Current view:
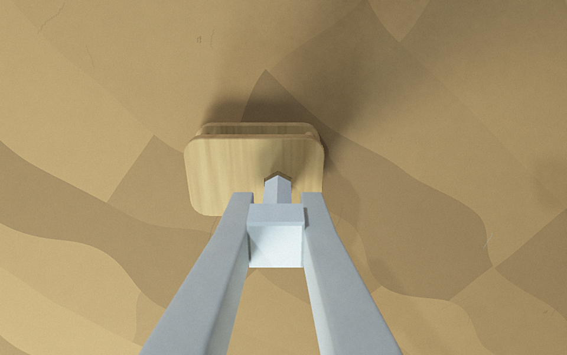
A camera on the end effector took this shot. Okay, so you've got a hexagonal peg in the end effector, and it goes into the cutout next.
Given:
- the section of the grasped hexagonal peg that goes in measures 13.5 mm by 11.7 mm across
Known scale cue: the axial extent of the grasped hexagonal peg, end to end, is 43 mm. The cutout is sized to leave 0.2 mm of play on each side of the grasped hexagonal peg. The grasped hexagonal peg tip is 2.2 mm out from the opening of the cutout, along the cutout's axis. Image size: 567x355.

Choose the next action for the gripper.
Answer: It's lined up and straight, so guide it straight in.
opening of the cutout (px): (278, 185)
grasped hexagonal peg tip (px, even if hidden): (277, 187)
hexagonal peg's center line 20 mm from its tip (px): (277, 210)
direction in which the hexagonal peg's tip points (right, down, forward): [0.00, -0.43, 0.90]
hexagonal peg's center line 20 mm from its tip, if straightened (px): (277, 210)
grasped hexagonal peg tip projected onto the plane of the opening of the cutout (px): (278, 185)
